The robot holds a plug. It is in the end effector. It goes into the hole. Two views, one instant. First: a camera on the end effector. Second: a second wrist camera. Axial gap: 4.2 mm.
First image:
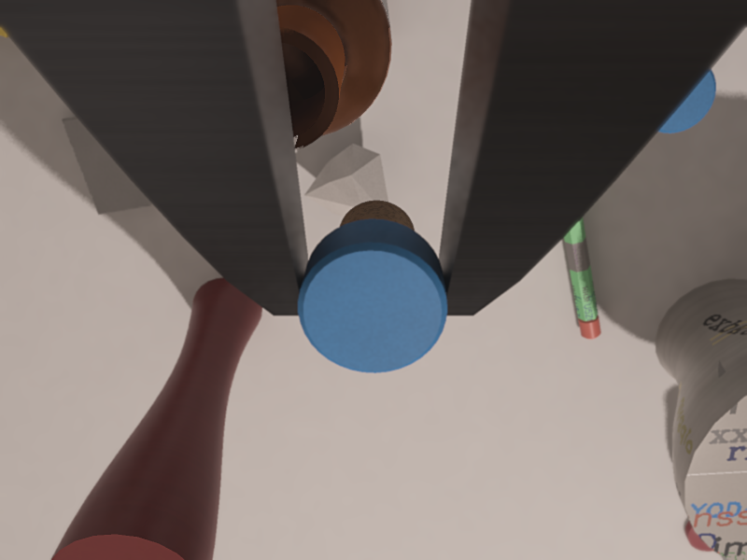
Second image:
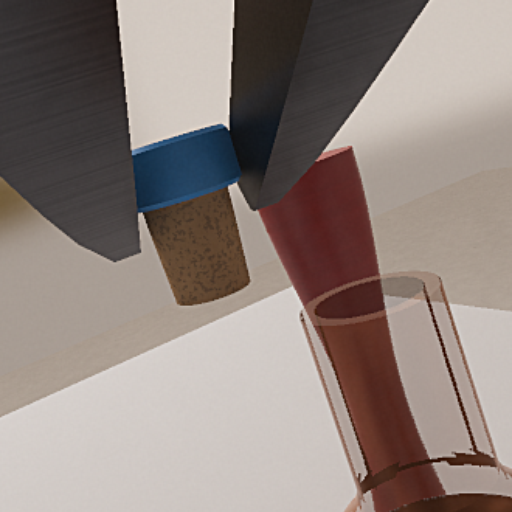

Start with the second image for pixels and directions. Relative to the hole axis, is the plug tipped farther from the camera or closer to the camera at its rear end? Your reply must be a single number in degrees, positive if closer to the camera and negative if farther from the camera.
0
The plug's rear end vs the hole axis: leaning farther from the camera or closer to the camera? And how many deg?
0°
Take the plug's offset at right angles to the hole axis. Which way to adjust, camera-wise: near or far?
Near.
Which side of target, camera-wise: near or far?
Far.
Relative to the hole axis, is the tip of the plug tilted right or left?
Left
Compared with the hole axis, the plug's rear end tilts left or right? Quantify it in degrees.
Right, 2°
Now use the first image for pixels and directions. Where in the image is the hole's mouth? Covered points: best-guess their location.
(276, 91)
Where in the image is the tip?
(376, 236)
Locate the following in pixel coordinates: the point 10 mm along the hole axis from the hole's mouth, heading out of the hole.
(270, 104)
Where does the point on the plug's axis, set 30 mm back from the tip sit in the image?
(372, 306)
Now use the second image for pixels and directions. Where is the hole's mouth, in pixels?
(367, 296)
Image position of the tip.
(213, 291)
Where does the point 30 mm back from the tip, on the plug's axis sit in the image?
(170, 151)
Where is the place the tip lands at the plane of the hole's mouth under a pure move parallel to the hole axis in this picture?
(220, 310)
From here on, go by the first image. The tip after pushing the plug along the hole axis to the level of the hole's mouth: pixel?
(376, 228)
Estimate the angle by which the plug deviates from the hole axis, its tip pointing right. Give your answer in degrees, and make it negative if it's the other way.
+2
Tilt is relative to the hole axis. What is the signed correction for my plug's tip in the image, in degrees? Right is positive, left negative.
-2°
